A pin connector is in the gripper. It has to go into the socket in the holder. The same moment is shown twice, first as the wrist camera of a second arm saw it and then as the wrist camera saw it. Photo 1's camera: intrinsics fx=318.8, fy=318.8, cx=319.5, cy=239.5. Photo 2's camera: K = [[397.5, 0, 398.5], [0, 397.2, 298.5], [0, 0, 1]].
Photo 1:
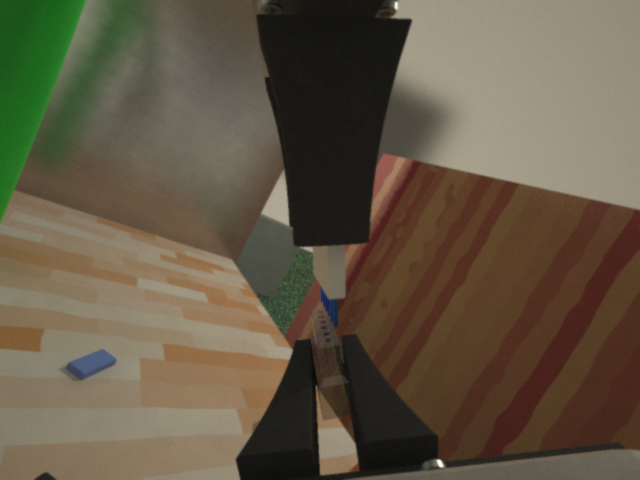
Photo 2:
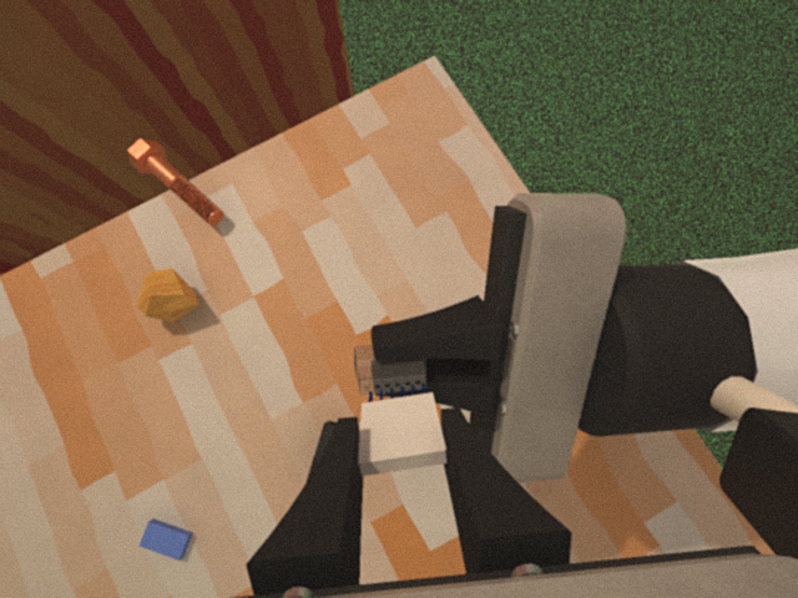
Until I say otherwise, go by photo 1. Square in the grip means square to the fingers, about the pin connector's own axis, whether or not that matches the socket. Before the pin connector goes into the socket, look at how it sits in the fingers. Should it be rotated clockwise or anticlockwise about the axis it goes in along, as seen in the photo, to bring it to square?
It should be rotated clockwise.

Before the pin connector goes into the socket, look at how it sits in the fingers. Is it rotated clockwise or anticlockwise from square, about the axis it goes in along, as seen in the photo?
It's rotated anticlockwise from square.

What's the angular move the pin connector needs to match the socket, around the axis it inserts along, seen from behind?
4 degrees clockwise

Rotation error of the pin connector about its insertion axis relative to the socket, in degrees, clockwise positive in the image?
-4

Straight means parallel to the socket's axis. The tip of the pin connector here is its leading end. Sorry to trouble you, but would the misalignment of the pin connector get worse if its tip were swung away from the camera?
No

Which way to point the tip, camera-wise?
Away from the camera.

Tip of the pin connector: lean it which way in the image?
Right

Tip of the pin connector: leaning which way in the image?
Left

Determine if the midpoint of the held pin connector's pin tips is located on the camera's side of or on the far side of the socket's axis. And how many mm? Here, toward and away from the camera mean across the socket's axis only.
1 mm to the camera's side
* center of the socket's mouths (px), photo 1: x=323, y=324
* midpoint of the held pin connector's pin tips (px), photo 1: x=328, y=313
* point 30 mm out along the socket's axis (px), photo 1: x=313, y=229
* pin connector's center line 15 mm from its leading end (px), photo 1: x=327, y=265
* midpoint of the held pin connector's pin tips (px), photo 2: x=396, y=388
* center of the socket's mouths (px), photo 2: x=392, y=385
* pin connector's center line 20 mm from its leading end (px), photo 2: x=400, y=426
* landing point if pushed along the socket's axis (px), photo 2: x=396, y=381
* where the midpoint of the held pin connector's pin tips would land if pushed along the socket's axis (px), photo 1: x=329, y=325

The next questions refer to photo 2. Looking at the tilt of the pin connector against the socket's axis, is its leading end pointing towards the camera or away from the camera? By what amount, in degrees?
5° away
